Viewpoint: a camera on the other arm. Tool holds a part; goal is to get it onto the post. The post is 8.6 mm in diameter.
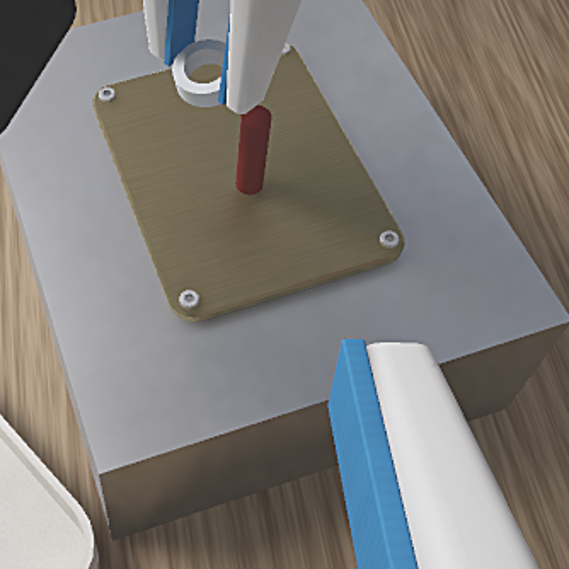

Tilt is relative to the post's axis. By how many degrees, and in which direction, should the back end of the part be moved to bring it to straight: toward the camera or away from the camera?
7°, away from the camera
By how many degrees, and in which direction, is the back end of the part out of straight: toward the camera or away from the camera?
7°, toward the camera
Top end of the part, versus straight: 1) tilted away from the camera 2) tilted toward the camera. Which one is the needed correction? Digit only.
1
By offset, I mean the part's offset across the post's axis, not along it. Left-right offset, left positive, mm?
13.9 mm
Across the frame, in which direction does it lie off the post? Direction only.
left
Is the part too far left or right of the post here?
left
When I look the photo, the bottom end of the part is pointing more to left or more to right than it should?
right
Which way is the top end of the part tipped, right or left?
It's tipped left.
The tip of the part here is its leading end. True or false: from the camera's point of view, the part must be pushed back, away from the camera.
False
